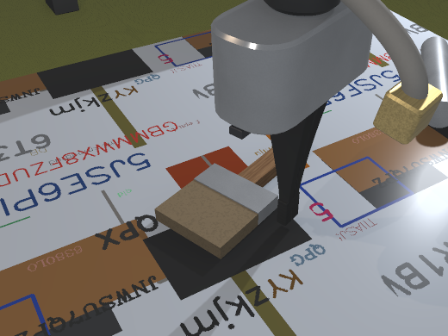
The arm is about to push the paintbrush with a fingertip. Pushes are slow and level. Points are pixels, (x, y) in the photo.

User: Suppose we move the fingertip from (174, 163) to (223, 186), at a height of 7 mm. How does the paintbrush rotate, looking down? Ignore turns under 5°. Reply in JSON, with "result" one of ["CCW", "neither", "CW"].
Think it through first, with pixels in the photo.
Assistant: In the photo, it goes mostly right.
The center of mass is at (236, 192).
The push's line passes through the center of mass.
Pushing right, through the center of mass, slides it with almost no turn.
Answer: {"result": "neither"}
